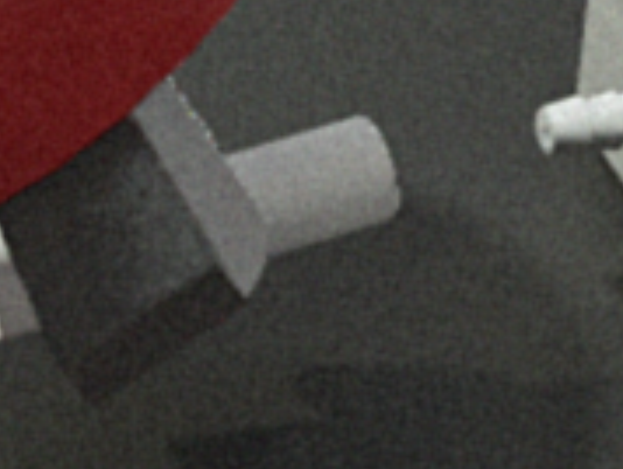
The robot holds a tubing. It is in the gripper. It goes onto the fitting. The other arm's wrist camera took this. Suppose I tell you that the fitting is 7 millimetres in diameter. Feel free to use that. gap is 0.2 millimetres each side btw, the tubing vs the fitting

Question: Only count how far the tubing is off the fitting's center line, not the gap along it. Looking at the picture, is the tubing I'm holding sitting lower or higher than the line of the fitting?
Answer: lower
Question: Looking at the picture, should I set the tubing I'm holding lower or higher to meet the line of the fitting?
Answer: higher
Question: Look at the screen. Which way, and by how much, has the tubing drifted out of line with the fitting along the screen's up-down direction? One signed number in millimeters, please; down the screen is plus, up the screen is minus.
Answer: +1.5 mm
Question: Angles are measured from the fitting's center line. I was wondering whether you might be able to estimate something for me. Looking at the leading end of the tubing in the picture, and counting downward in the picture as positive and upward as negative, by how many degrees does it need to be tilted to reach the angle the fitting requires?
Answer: +9°
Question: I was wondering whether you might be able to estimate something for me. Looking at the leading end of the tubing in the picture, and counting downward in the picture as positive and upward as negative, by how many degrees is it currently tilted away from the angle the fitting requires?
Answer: -9°
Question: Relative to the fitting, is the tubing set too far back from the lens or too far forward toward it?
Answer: Too far back from the lens, 3.6 mm.
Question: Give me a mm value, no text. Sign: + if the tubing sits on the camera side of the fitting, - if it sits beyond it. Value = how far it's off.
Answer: -3.6
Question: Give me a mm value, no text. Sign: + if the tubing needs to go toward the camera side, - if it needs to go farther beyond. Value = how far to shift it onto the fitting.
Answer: 3.6
